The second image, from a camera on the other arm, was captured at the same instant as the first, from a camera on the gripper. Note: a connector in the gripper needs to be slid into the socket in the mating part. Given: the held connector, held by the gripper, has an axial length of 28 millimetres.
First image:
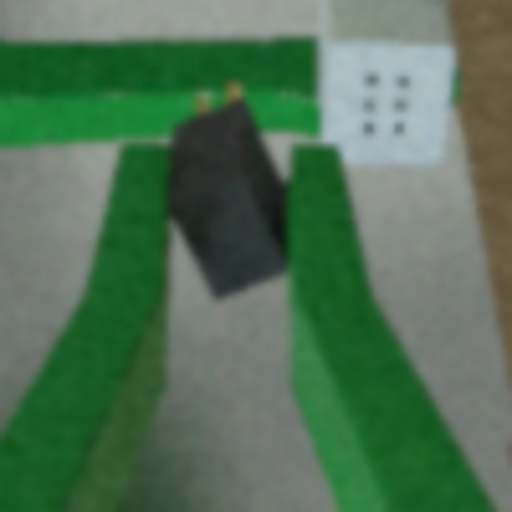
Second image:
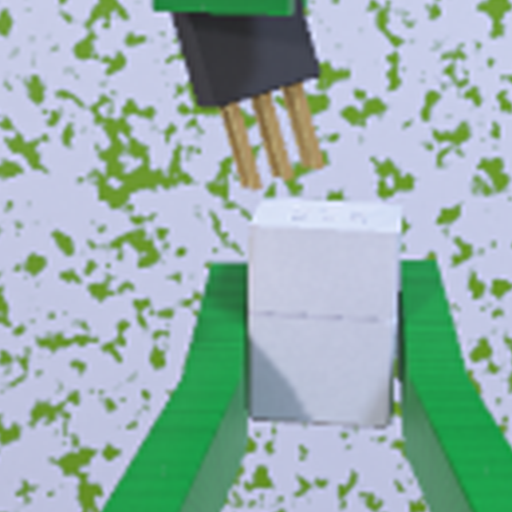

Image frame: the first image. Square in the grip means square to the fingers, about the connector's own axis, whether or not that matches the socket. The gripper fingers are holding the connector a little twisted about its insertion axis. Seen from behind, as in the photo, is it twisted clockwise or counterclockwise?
Counterclockwise
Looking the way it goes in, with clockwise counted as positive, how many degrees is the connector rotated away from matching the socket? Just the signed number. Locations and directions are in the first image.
-24.8
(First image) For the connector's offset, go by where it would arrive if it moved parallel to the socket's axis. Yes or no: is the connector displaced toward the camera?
Yes
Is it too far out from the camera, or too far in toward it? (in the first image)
Too far in toward the camera, 4.5 mm.
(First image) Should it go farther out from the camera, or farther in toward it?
Farther out from the camera, 4.5 mm.
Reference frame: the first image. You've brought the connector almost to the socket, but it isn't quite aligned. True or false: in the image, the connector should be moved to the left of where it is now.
False
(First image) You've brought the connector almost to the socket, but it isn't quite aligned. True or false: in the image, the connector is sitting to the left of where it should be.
True
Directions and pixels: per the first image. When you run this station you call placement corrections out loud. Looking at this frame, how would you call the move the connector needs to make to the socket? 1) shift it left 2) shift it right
2
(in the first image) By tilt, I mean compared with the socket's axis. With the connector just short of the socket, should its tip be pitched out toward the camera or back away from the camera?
Out toward the camera
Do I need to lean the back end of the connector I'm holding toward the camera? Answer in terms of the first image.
No.
